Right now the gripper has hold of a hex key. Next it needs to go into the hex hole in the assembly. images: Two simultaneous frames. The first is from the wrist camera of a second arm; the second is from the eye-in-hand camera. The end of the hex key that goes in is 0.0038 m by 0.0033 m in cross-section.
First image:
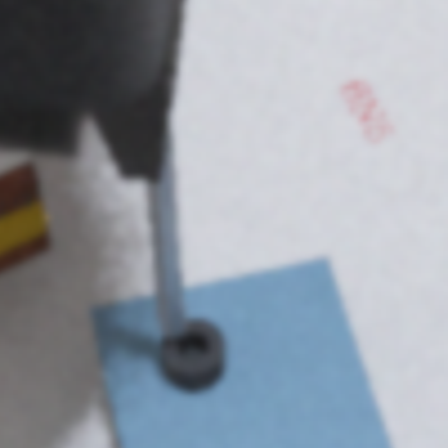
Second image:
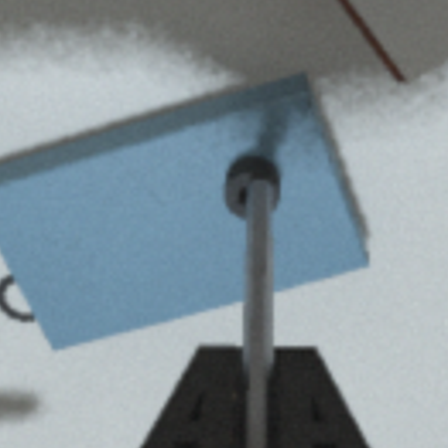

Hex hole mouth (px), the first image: (193, 344)
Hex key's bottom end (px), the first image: (172, 326)
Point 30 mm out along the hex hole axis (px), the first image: (185, 216)
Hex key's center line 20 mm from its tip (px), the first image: (165, 243)
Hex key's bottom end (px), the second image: (260, 188)
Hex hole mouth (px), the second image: (251, 197)
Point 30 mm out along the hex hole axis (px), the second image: (248, 311)
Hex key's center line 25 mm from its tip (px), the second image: (258, 282)
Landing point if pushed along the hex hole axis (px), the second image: (260, 181)
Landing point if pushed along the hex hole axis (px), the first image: (173, 335)

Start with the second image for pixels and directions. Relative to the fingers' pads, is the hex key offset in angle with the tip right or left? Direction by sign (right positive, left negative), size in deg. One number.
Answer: 0.0

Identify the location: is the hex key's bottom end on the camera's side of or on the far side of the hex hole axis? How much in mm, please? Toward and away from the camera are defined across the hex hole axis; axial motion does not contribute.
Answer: 2.8 mm to the camera's side

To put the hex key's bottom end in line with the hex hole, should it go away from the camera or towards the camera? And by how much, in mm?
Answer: 2.8 mm away

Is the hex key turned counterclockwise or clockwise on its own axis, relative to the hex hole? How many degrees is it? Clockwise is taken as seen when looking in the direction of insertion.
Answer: Hard to tell from this view: probably between 42.0 degrees clockwise and 5.0 degrees clockwise. I'd look again from closer, or from another side.

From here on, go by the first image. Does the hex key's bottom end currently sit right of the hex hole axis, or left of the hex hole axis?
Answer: Left

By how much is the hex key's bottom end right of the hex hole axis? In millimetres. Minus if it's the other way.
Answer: -2.5
